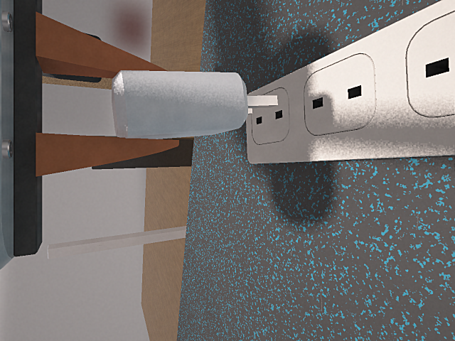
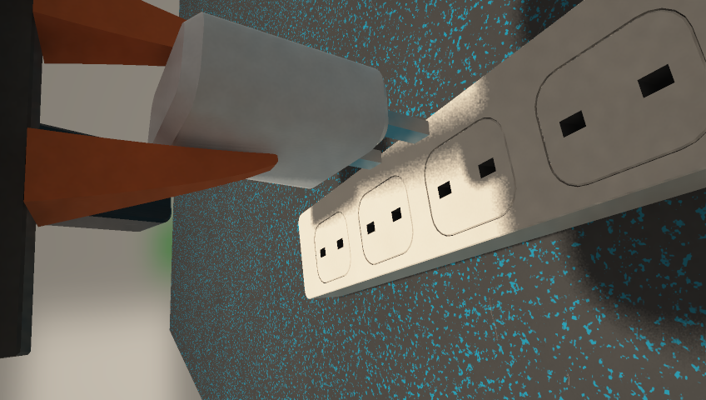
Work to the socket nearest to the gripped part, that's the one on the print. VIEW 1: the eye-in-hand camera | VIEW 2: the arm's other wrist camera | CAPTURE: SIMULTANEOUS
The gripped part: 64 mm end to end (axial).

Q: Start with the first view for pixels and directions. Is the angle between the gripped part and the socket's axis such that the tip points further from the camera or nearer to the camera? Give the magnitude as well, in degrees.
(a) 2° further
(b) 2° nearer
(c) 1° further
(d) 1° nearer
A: b

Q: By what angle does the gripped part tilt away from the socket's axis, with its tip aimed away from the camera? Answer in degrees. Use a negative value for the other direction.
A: -2

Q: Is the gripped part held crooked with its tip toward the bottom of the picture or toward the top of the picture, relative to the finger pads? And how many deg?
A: up, 6°

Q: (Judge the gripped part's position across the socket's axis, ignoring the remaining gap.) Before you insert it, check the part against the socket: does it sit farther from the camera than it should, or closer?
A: Farther

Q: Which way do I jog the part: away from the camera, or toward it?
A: toward

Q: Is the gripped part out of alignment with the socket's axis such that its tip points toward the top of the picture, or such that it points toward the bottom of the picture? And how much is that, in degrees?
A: up, 6°
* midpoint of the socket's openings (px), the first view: (334, 98)
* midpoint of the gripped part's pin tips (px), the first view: (261, 106)
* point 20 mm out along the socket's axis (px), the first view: (303, 94)
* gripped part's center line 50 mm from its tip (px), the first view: (151, 110)
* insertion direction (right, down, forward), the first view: [0.89, -0.02, 0.46]
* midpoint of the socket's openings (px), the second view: (464, 179)
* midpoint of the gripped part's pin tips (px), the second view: (398, 147)
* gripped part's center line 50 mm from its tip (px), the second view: (225, 108)
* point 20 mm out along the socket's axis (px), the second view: (417, 177)
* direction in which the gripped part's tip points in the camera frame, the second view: [0.85, 0.13, 0.51]
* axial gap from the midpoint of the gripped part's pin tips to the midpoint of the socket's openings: 34.6 mm
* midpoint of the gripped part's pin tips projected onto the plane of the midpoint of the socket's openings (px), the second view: (486, 155)
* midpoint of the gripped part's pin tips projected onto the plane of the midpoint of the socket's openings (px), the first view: (316, 110)
